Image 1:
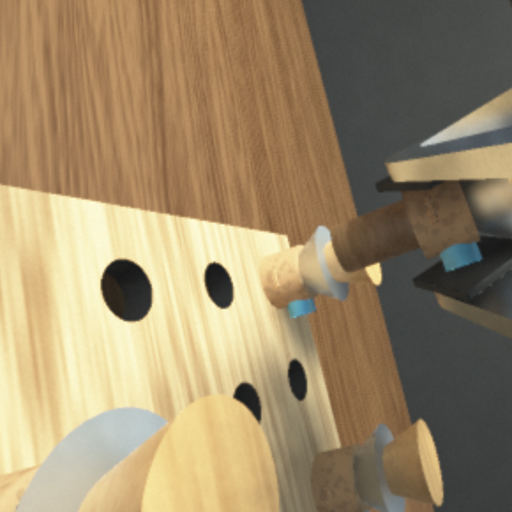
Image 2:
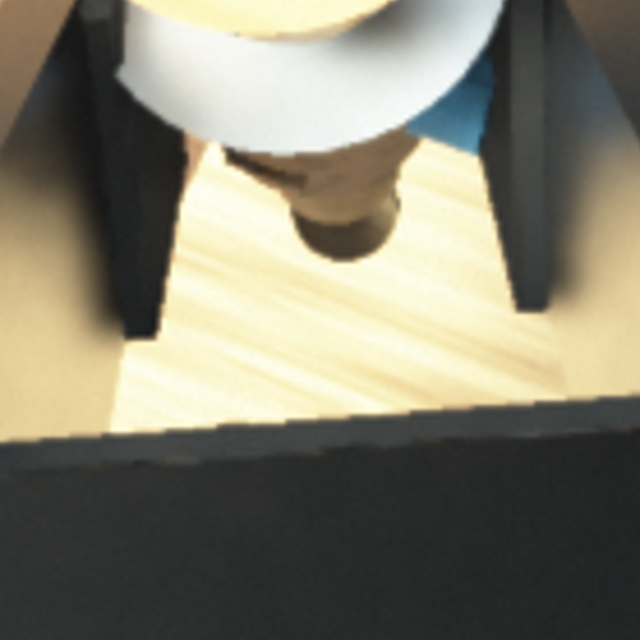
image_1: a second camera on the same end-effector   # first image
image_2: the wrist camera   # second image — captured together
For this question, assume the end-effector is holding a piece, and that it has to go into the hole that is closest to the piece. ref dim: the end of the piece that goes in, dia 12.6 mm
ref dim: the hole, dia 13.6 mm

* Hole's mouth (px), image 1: x=219, y=285
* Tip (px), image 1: x=341, y=250
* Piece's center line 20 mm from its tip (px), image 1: x=415, y=222
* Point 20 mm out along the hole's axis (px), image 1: x=283, y=263
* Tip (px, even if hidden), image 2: x=336, y=156
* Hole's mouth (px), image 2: x=344, y=205
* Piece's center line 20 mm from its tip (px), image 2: x=321, y=76
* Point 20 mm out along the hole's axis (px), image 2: x=340, y=156
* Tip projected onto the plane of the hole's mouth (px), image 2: x=346, y=251
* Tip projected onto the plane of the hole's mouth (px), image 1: x=210, y=293

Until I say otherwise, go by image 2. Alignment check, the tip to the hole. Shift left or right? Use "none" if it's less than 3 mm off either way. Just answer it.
none

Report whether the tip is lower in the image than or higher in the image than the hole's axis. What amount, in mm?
Lower, 5 mm

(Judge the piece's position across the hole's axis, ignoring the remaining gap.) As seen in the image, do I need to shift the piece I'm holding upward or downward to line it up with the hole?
upward

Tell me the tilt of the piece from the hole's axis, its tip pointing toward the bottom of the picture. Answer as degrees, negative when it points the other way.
+1

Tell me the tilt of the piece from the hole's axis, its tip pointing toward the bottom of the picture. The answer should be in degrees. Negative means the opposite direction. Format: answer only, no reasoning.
+1

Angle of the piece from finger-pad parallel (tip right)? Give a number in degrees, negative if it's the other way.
+2
